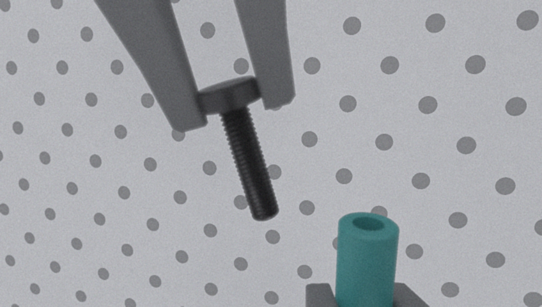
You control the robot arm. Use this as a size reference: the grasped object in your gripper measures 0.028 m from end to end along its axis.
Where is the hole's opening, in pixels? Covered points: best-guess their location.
(368, 223)
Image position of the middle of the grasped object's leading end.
(266, 213)
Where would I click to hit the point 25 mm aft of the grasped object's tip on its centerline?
(230, 98)
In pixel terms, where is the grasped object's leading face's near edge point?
(264, 221)
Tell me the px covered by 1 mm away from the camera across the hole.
2.3
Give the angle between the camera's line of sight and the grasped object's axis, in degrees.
61 deg
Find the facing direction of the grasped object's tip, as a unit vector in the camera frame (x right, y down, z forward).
[0.26, 0.91, 0.33]
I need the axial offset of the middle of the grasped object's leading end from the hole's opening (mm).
2.1 mm
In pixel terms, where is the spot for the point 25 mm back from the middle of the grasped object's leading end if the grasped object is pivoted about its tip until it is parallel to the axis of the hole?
(264, 92)
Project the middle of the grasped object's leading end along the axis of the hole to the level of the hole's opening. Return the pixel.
(266, 222)
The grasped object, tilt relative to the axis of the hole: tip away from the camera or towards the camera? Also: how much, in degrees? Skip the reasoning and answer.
away, 8 deg
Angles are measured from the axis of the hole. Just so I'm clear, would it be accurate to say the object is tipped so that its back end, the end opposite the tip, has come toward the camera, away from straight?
Yes
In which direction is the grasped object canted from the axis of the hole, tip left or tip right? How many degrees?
right, 13 deg
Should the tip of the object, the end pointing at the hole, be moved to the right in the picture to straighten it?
No
